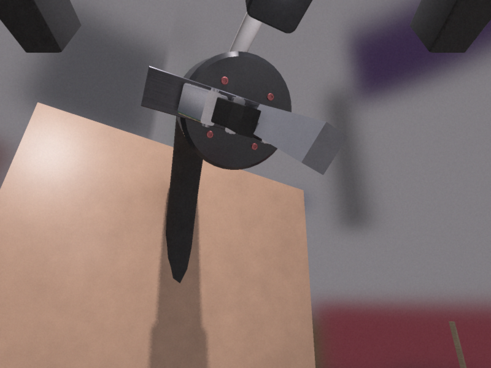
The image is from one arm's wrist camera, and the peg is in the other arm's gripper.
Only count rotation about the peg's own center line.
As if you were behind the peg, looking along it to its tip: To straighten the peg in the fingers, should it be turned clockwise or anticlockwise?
Clockwise

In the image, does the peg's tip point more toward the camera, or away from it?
Toward
